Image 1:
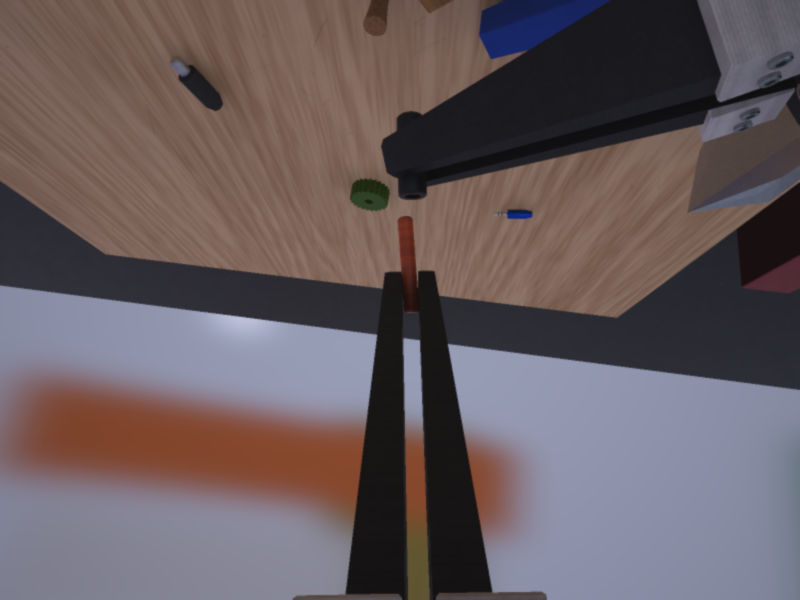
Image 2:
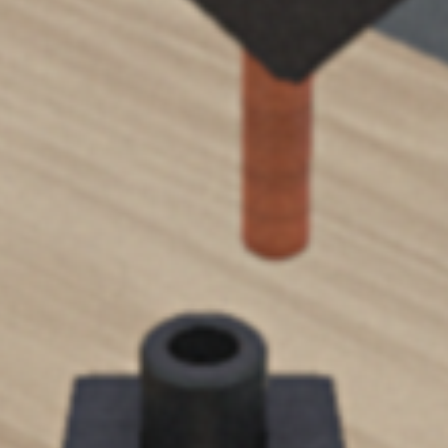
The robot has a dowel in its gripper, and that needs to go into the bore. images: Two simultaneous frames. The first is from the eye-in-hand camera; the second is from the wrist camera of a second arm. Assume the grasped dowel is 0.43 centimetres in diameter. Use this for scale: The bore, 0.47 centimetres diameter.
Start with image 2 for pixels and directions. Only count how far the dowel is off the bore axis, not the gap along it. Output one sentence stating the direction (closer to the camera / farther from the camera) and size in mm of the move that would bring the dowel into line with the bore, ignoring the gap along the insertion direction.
Move it 1 mm closer to the camera.
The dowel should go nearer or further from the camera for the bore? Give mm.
Nearer, 1 mm.
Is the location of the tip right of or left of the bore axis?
Right
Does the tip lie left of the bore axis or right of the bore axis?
Right
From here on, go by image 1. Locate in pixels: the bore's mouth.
[412, 196]
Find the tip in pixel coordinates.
[404, 217]
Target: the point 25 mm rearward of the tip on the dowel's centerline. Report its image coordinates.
[411, 305]
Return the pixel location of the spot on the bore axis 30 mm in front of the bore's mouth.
[415, 299]
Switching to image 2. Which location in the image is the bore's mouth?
[203, 343]
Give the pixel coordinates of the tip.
[275, 248]
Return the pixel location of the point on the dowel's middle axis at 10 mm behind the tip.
[277, 109]
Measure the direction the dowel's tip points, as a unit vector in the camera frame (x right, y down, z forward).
[0.01, 0.77, 0.64]
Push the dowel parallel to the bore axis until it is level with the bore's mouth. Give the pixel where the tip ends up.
[273, 338]
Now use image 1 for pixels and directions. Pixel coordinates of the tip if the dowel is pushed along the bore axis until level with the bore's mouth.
[404, 193]
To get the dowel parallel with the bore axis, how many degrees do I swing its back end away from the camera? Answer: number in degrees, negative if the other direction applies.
0.3
